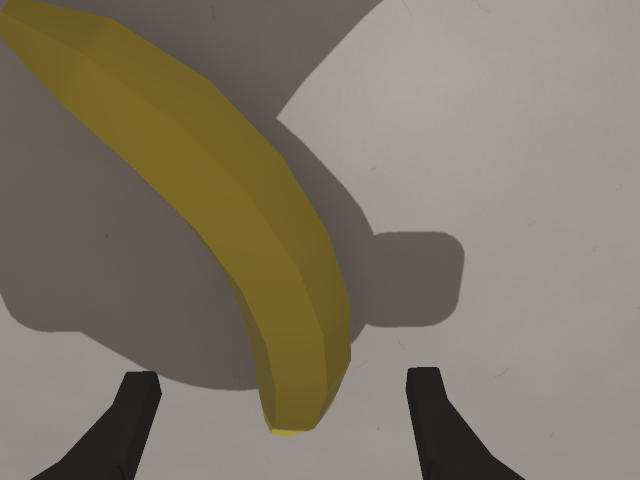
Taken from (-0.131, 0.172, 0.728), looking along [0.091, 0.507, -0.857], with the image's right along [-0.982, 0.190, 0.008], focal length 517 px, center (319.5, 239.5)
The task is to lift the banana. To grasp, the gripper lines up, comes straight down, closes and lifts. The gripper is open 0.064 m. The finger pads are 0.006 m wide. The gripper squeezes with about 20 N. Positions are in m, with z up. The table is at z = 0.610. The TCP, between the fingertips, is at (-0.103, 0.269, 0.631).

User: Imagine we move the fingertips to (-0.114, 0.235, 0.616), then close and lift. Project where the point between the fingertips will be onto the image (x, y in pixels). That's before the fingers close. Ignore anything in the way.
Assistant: (296, 233)

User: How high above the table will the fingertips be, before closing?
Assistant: 0.006 m

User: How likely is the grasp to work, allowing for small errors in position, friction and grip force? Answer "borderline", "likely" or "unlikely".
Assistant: likely

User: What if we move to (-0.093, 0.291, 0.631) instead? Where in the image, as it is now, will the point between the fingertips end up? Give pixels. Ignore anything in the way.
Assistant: (262, 439)
